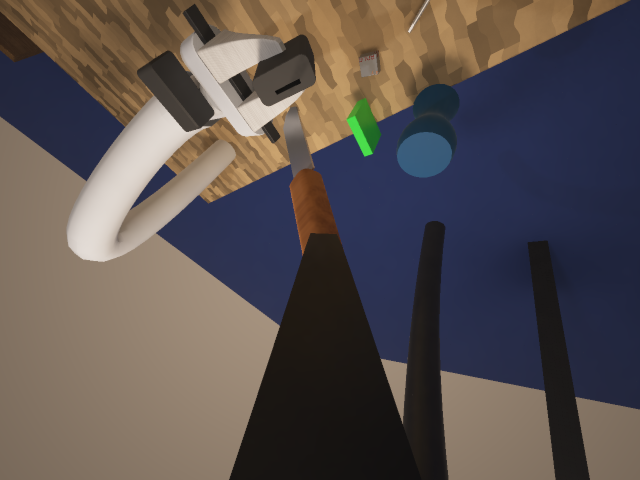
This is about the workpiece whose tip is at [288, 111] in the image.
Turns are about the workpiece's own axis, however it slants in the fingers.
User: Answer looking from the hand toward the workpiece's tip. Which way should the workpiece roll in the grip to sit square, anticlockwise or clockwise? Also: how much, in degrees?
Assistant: 31° anticlockwise

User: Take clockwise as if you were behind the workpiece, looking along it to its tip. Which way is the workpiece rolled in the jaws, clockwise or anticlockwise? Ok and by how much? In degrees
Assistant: 31° clockwise

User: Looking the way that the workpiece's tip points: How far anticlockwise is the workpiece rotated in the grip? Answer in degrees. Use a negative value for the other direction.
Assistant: -31
